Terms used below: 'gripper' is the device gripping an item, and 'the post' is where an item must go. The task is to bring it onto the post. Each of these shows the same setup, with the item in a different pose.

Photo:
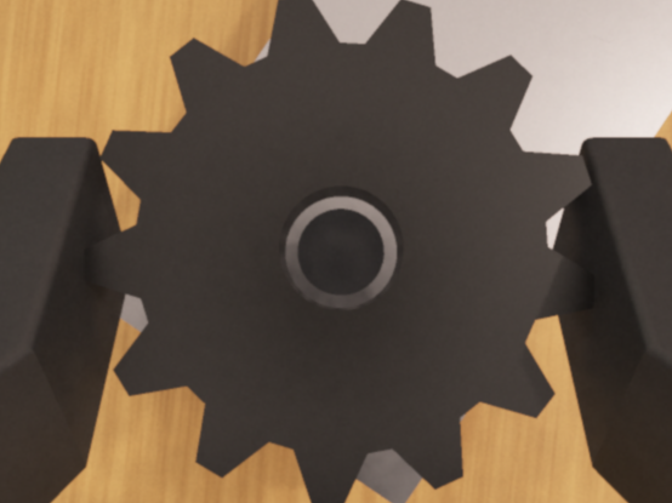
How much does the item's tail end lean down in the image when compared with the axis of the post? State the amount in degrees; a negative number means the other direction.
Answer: 0
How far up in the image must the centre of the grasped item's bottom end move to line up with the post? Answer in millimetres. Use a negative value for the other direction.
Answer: +0.4
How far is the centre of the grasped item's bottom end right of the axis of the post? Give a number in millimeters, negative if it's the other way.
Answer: 0.0
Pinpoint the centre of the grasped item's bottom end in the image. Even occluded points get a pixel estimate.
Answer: (341, 252)
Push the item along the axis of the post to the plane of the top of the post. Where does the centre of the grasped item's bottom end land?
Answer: (340, 255)
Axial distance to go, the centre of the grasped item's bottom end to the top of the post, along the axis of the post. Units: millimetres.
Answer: Unclear from nearly end-on: about 8 to 20 mm. A side view would settle it.

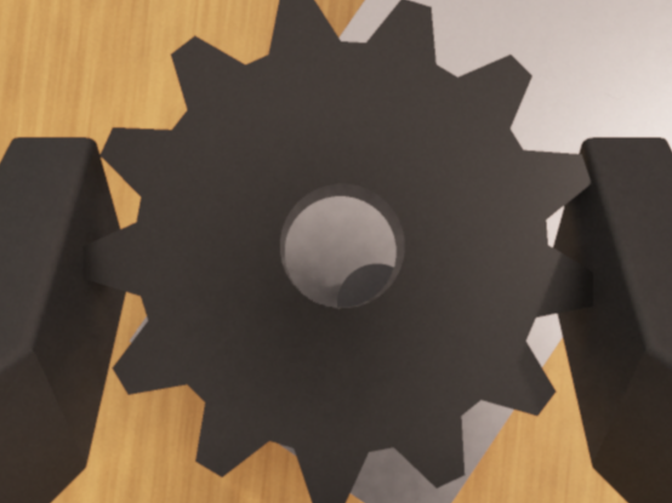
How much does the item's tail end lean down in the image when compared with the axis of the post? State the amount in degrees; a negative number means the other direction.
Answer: +1
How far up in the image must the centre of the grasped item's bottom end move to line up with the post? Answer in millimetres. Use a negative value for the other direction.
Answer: -5.6
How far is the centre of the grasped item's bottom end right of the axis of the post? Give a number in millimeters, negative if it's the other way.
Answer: -5.0
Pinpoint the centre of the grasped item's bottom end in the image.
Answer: (340, 251)
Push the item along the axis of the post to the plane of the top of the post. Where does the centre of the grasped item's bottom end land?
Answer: (340, 262)
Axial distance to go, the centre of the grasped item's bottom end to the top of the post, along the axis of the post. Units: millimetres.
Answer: Unclear from nearly end-on: about 16 to 29 mm. A side view would settle it.

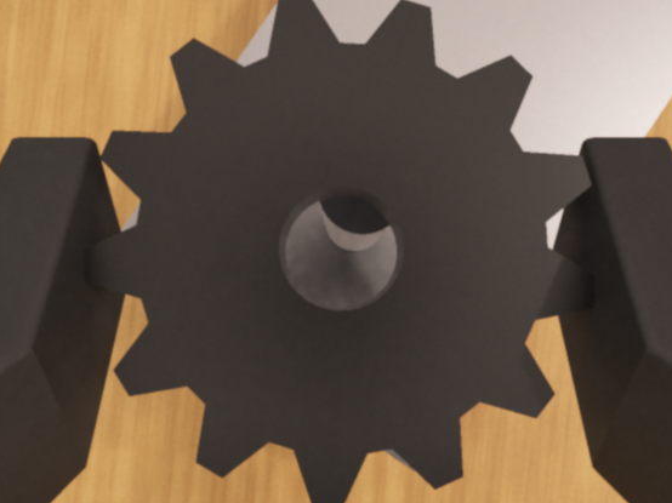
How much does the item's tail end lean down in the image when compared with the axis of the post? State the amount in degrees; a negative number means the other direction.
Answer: 0
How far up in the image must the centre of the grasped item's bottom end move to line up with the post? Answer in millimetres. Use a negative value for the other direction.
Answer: +7.9
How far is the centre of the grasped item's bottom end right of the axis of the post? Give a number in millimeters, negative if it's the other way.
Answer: -2.6
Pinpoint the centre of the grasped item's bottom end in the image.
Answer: (341, 252)
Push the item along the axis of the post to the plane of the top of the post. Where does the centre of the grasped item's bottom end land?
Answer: (341, 254)
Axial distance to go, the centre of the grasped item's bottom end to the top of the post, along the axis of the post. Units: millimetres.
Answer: Unclear from nearly end-on: about 5 to 17 mm. A side view would settle it.

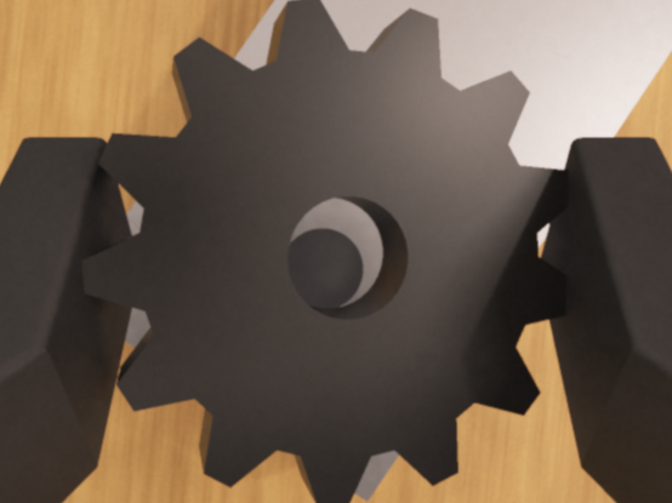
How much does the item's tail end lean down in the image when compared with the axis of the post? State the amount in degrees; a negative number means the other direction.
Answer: +3
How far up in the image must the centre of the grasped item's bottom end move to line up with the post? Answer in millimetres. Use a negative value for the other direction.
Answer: -1.9
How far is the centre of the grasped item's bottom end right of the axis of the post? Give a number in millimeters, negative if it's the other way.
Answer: 0.0
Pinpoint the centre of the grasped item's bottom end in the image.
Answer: (329, 253)
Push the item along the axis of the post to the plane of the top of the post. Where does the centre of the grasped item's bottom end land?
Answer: (322, 254)
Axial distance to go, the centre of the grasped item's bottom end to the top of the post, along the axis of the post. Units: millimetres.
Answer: Unclear from nearly end-on: about 14 to 26 mm. A side view would settle it.

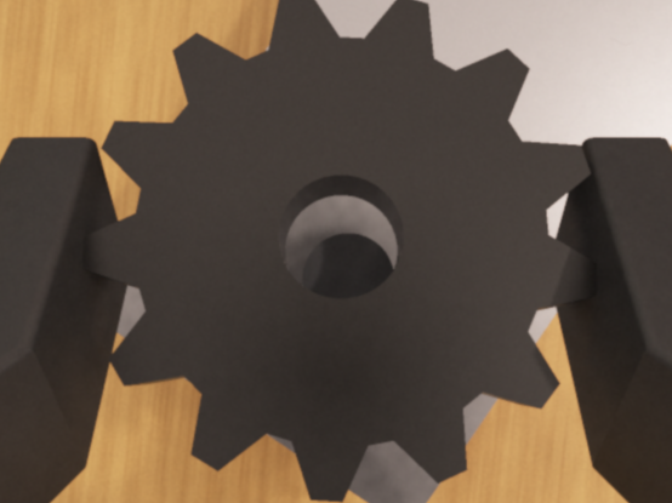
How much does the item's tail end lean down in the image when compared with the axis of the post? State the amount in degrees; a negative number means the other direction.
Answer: -7
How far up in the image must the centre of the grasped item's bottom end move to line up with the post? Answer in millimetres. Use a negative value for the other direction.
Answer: -3.3
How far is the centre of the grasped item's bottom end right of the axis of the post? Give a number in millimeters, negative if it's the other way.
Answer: -0.9
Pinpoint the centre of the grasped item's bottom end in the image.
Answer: (341, 250)
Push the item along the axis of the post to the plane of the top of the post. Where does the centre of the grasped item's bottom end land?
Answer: (341, 251)
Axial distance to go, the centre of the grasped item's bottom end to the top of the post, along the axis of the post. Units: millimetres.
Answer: Unclear from nearly end-on: about 3 to 14 mm. A side view would settle it.

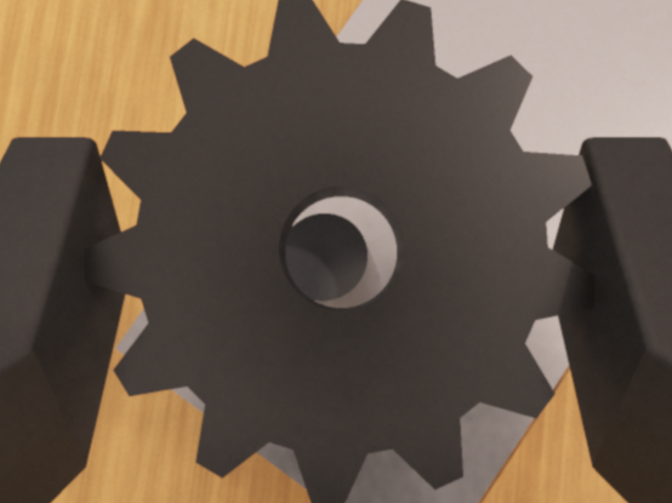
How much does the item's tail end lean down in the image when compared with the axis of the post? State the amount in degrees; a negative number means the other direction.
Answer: +9
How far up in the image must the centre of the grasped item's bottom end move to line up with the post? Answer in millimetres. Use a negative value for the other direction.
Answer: +0.9
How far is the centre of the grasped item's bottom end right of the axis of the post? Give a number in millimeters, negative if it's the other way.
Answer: +3.0
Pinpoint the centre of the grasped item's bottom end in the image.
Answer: (341, 252)
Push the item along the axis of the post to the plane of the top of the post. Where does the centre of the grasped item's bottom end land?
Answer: (347, 263)
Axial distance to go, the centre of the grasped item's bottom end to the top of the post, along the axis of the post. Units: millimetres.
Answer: Unclear from nearly end-on: about 5 to 16 mm. A side view would settle it.

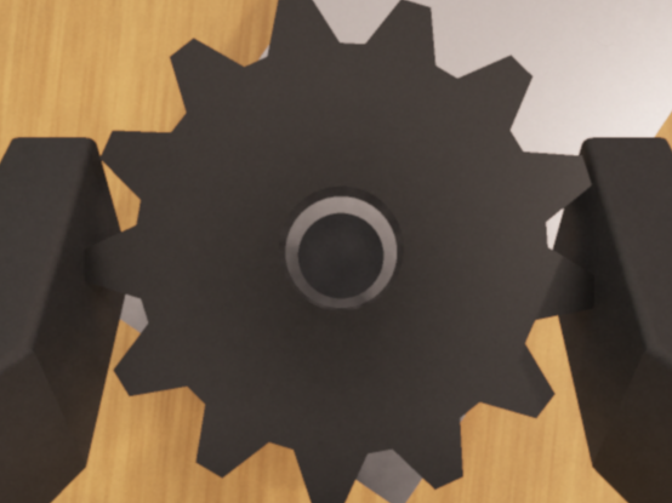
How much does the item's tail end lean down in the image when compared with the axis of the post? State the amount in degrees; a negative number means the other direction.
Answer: 0
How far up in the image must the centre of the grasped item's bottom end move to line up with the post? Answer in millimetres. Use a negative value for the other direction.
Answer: 0.0
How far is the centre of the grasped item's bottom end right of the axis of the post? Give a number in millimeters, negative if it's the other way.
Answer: 0.0
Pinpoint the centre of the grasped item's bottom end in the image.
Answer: (341, 252)
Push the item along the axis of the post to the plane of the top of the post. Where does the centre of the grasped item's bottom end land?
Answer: (340, 255)
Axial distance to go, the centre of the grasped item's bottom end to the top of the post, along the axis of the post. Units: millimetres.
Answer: Unclear from nearly end-on: about 9 to 21 mm. A side view would settle it.
